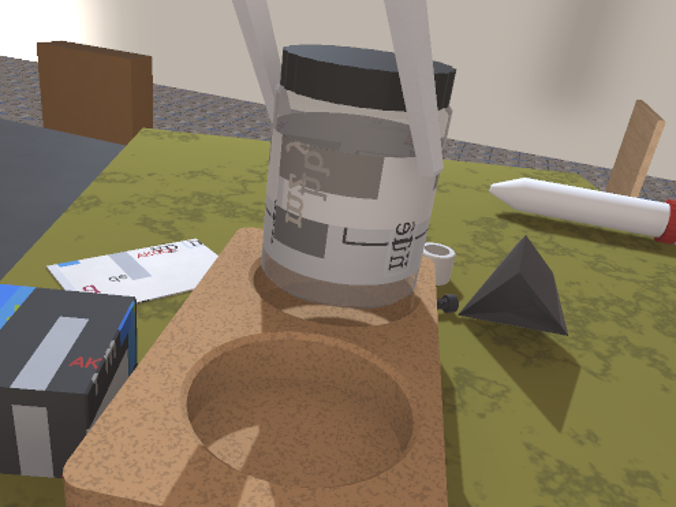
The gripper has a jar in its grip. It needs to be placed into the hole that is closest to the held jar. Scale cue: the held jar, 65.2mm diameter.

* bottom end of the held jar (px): (338, 271)
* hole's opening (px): (334, 280)
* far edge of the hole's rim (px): (339, 248)
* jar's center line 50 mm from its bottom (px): (355, 155)
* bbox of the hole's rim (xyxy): [254, 246, 415, 323]
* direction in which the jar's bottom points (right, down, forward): [-0.11, 0.89, 0.44]
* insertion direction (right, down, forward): [-0.11, 0.89, 0.45]
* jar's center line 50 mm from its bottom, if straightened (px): (355, 155)
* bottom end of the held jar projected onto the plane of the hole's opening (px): (337, 280)
